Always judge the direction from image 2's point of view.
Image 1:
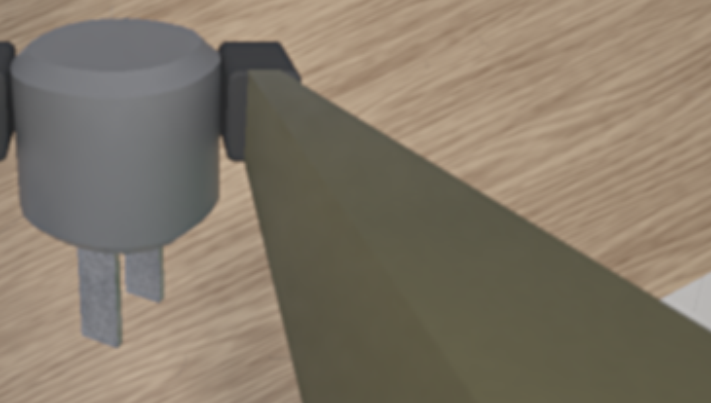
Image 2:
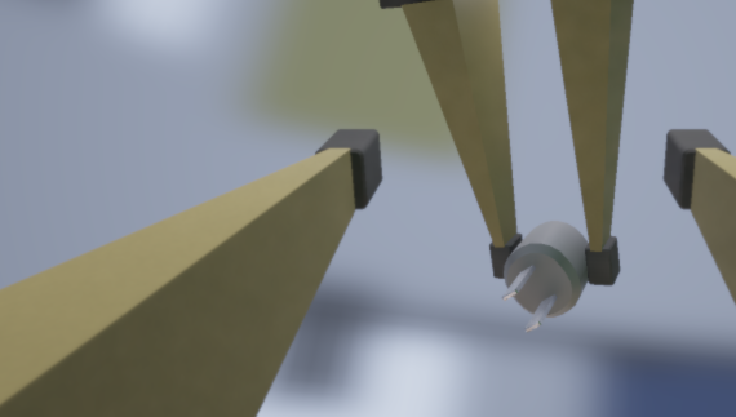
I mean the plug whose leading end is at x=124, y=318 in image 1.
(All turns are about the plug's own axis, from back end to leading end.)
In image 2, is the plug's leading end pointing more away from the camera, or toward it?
Toward
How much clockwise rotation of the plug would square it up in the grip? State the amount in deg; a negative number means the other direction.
+31
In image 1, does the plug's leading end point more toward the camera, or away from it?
Away
